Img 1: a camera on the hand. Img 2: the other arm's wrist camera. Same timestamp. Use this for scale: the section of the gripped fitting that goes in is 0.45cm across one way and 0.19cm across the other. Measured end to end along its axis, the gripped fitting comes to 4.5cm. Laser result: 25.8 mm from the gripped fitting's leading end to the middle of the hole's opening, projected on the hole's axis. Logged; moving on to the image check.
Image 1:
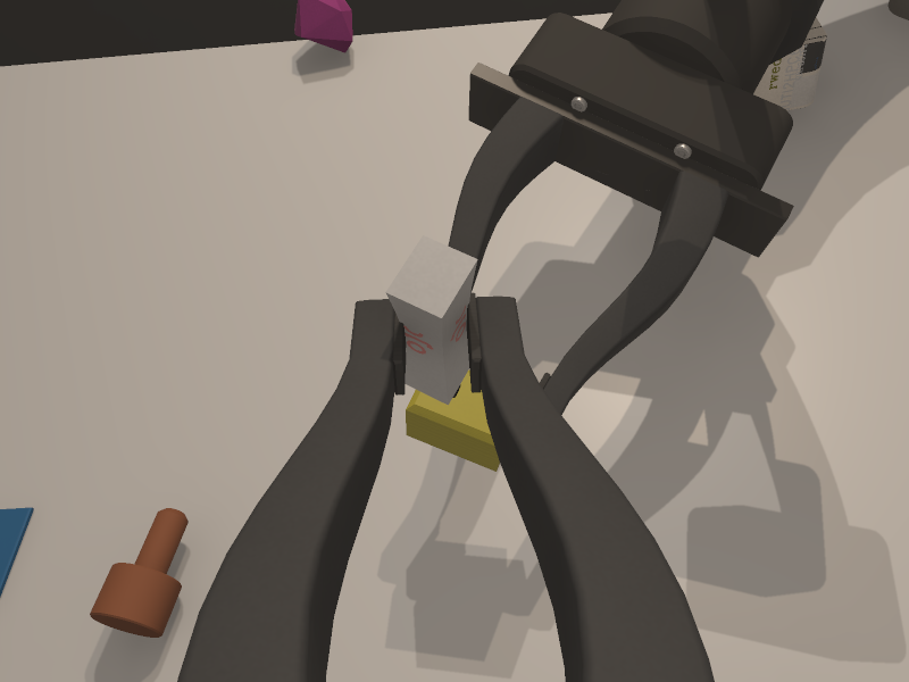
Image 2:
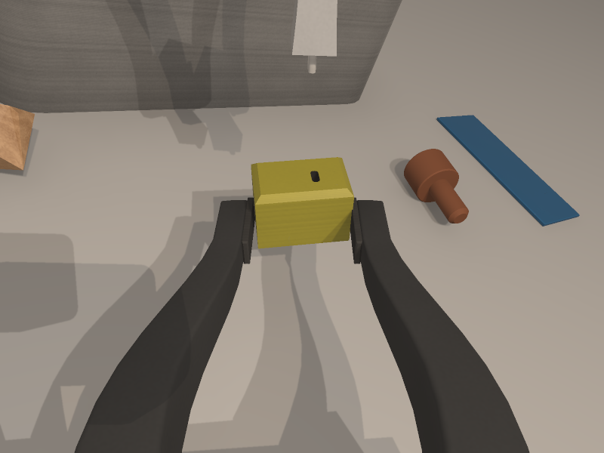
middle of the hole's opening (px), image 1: [454, 389]
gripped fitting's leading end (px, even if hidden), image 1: [441, 381]
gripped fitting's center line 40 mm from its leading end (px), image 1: [433, 290]
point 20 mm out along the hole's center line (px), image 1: [458, 353]
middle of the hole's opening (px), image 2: [315, 176]
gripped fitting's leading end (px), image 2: [311, 69]
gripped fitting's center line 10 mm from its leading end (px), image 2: [314, 29]
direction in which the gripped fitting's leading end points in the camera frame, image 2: [-0.05, 0.76, 0.65]
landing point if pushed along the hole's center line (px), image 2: [309, 152]
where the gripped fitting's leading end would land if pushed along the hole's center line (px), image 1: [438, 426]

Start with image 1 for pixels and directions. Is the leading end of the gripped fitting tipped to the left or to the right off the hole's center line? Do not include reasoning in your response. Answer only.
right

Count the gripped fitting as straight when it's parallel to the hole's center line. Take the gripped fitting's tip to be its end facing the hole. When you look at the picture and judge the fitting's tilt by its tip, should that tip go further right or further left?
The tip should go further left.

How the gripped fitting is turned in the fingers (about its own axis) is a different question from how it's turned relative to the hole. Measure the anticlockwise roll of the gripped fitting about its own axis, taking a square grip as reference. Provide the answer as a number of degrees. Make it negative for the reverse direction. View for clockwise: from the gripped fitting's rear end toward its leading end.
-30

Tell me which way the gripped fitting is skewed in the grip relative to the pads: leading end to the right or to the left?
right

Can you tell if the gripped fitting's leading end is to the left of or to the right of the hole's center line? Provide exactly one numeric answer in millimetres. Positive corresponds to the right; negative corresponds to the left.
-3.3

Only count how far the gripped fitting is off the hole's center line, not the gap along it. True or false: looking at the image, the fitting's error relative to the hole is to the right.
False

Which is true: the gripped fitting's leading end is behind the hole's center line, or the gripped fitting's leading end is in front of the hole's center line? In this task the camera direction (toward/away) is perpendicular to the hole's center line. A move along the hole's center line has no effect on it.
in front

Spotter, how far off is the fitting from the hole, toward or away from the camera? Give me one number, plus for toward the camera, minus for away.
+10.5 mm

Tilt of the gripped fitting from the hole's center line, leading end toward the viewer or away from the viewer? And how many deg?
away, 3°

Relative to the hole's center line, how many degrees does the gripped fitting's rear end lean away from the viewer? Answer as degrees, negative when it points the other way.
-3

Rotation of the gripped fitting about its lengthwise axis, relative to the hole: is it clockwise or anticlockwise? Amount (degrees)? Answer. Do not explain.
clockwise, 6°
